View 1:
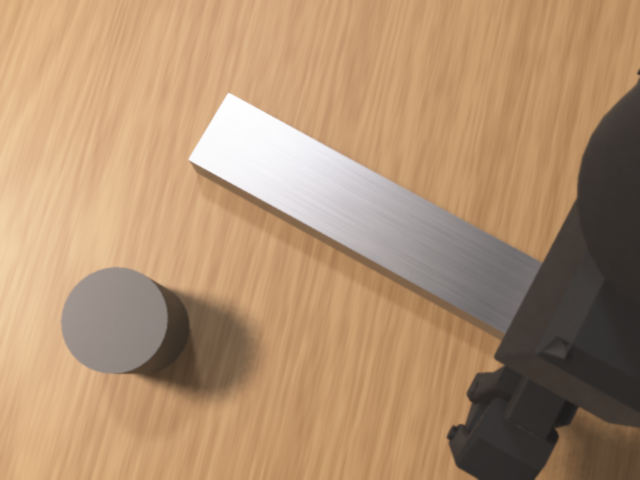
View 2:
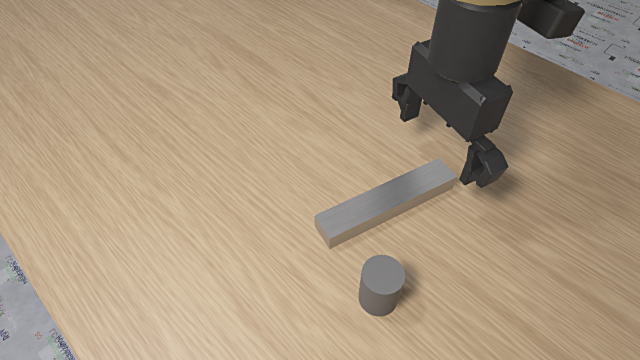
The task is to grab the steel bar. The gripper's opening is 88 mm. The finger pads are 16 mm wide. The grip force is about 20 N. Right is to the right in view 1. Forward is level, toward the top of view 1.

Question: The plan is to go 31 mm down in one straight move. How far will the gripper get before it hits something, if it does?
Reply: All the way
